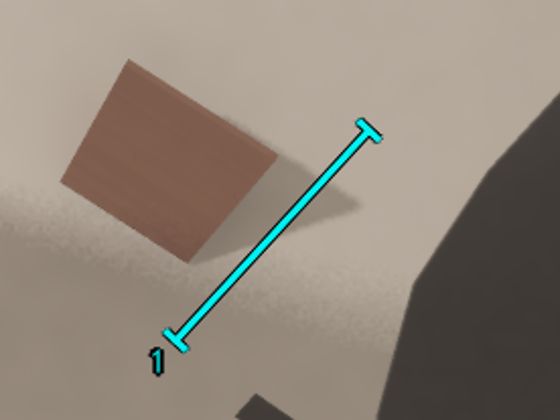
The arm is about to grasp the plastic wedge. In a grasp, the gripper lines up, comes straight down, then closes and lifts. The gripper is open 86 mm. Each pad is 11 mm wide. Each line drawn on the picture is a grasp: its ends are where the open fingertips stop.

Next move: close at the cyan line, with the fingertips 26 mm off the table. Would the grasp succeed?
No.
